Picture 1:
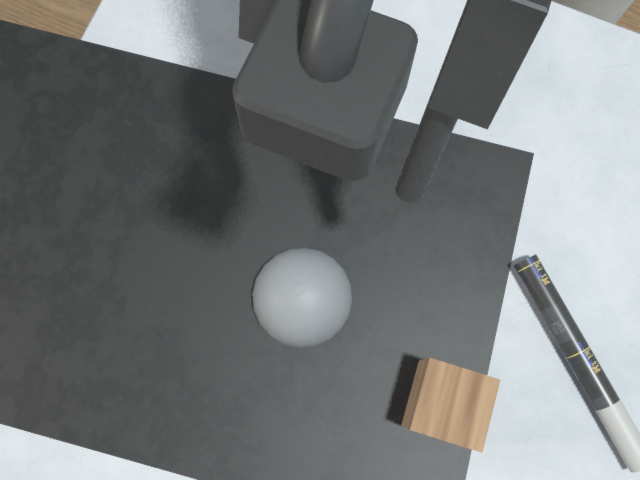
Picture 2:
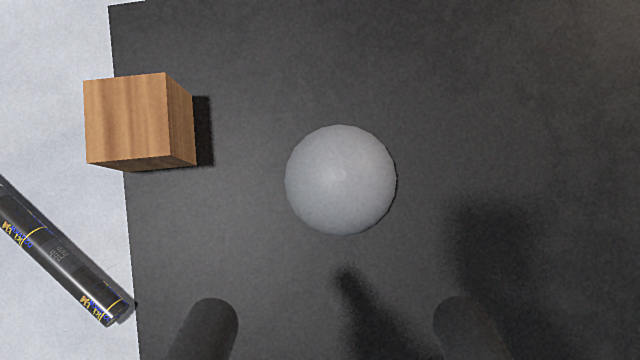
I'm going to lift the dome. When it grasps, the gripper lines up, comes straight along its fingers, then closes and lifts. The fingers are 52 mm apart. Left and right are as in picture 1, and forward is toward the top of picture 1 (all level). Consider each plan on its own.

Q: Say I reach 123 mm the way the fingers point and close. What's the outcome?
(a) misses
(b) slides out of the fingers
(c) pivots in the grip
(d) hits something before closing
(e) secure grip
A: d

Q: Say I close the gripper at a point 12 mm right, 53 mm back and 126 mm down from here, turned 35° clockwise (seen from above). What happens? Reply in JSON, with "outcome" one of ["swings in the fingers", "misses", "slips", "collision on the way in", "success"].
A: {"outcome": "collision on the way in"}

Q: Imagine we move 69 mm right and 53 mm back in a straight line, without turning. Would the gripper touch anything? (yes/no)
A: no
